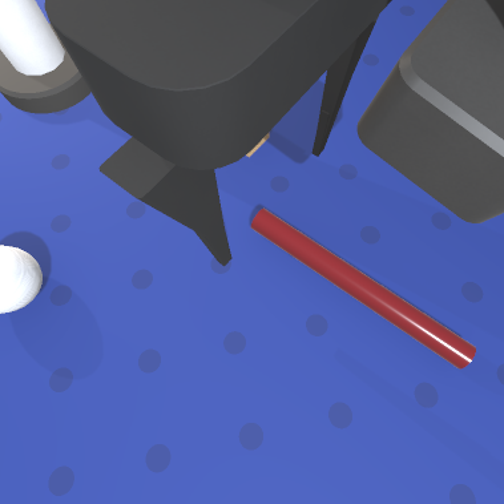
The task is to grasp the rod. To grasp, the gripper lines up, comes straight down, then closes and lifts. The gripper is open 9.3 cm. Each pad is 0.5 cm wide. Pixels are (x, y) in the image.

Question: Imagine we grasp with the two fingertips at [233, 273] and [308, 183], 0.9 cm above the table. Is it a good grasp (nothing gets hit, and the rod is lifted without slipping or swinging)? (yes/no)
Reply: yes
